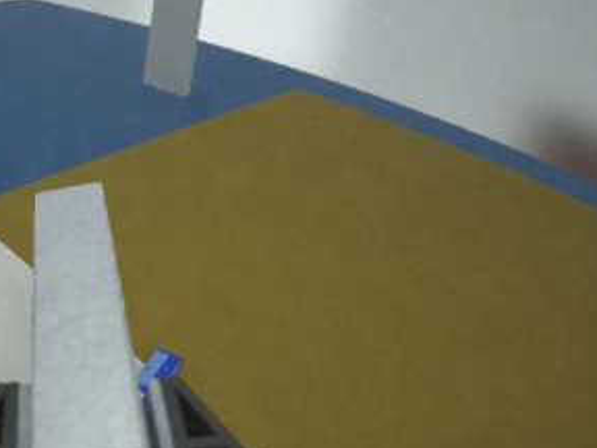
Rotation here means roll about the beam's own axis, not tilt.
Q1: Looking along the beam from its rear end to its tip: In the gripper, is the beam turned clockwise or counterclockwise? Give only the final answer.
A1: Counterclockwise
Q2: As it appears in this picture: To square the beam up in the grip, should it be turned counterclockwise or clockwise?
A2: Clockwise
